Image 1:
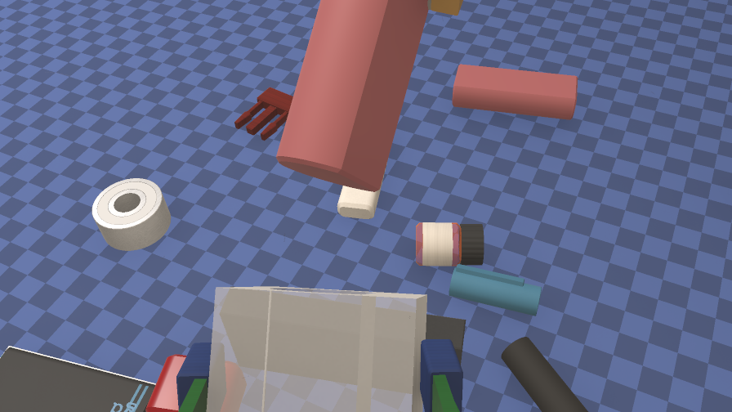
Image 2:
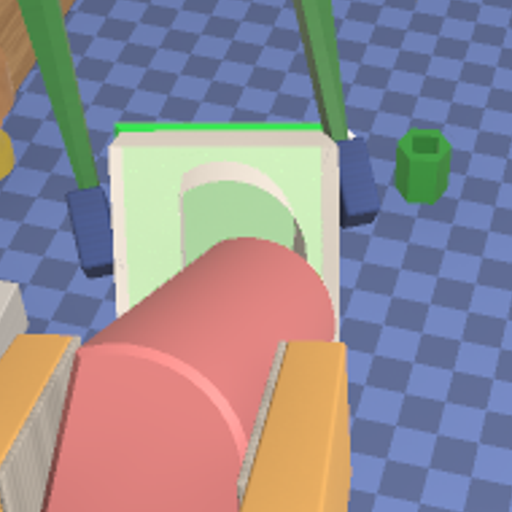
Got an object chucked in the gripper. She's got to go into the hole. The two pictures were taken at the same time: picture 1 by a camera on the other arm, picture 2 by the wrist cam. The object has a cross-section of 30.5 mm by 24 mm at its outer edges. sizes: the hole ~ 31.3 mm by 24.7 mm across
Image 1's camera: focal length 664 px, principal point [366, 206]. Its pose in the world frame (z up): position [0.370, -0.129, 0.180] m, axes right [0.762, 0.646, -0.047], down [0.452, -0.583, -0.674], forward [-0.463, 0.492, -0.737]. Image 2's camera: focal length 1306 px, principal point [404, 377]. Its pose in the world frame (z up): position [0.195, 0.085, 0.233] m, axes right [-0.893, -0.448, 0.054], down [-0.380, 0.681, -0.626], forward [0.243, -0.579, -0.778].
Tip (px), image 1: [331, 177]
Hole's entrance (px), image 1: [333, 291]
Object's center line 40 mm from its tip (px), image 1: [371, 33]
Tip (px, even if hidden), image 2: [250, 321]
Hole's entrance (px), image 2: [228, 259]
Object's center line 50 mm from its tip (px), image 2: [184, 398]
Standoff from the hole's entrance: 29.5 mm
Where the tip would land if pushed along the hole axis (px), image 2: [245, 289]
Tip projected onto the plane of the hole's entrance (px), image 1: [324, 290]
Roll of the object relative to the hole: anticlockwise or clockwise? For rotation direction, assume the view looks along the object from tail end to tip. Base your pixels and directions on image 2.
Clockwise
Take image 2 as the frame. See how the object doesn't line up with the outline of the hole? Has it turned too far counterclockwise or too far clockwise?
clockwise
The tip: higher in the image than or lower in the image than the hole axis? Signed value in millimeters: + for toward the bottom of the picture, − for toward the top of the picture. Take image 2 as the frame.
+6.0
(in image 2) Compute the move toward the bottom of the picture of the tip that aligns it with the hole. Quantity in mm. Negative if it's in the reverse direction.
-6.0
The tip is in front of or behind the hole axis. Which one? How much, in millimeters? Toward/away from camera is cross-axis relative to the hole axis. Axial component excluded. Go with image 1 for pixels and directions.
Behind, 6.5 mm
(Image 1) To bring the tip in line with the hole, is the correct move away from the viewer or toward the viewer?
Toward
